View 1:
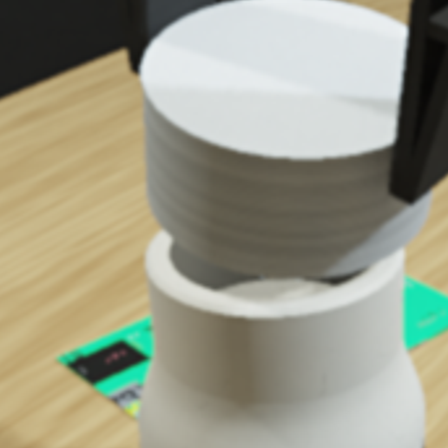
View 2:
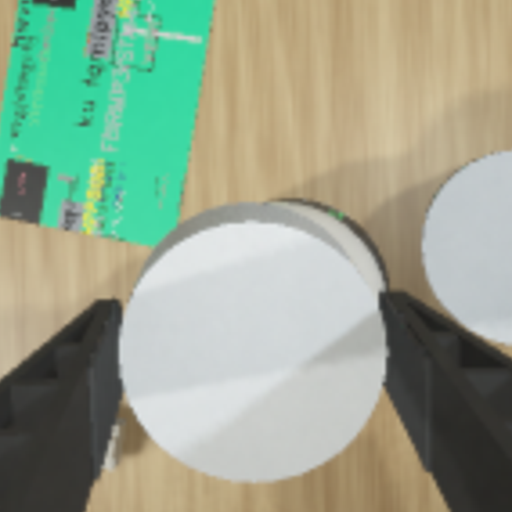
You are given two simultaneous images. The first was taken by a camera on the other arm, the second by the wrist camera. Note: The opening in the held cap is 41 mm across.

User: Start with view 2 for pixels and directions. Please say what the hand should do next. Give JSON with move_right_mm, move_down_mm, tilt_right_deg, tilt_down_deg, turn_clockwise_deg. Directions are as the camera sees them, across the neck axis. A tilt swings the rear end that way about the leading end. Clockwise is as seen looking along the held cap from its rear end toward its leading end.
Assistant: {"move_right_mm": 0.0, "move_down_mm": 4.0, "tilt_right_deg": -11, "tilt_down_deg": -7, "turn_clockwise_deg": 0}
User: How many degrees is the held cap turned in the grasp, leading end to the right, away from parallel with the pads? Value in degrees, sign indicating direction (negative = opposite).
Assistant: 0
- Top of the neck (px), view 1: (274, 245)
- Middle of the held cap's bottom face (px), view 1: (288, 186)
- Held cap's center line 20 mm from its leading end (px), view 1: (294, 76)
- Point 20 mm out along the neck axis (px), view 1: (269, 125)
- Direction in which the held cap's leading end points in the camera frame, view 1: [-0.06, 0.72, 0.69]
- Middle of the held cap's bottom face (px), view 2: (248, 318)
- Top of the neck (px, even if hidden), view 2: (255, 333)
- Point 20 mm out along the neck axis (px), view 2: (237, 352)
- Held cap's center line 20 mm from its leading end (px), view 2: (252, 351)
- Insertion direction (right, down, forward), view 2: [0.23, 0.01, 0.97]
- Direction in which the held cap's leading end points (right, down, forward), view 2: [0.03, -0.11, 0.99]
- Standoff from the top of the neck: 8.5 mm
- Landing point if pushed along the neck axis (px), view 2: (255, 312)
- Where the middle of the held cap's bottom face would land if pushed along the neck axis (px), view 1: (290, 236)
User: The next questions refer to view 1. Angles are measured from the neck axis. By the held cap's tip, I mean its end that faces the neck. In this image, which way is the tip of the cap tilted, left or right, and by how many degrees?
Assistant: Left, 4 degrees
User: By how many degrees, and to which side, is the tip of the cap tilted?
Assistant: 4° to the left
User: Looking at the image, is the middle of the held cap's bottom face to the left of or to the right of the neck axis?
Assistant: Right
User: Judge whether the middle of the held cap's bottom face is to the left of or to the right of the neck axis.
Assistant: Right
